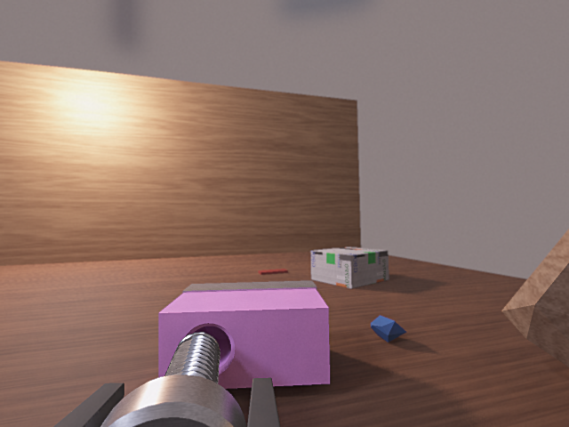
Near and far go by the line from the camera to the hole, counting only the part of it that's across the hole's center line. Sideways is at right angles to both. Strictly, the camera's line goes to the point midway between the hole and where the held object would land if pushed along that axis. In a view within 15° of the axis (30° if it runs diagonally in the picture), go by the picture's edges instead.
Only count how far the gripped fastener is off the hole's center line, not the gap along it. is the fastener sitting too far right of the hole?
no

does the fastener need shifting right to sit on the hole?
yes

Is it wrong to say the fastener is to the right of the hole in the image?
Yes

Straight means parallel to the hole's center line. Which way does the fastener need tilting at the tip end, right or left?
Right

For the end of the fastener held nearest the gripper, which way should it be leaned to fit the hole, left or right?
left
